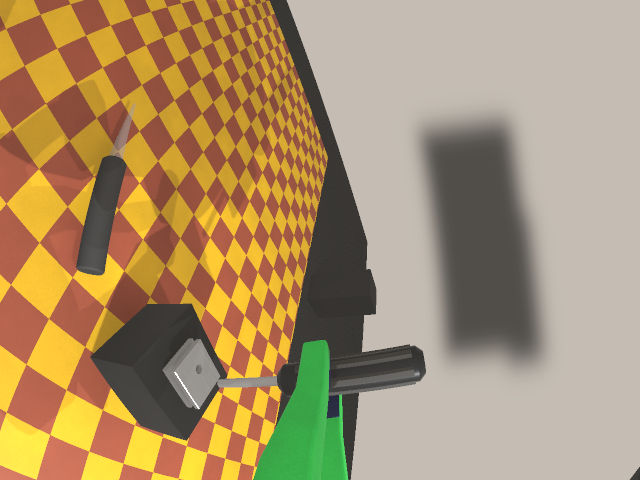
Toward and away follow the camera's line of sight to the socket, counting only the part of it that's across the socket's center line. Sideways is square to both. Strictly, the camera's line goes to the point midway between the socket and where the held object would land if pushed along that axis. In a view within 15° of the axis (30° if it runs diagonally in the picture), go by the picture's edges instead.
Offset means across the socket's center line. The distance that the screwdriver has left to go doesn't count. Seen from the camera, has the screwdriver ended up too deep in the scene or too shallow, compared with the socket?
Too deep

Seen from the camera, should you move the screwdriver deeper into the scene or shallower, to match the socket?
Shallower

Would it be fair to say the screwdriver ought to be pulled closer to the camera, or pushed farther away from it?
pulled

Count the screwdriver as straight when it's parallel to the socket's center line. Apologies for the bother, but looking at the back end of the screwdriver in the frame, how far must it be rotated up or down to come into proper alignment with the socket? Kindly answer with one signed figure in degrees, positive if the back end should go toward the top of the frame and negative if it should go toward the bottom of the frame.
-7°

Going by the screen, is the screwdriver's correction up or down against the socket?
The correction is up on the screen.

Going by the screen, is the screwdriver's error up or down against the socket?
The error is down on the screen.

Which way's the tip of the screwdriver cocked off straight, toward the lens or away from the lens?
Toward

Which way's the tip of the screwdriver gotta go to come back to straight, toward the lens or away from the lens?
Away
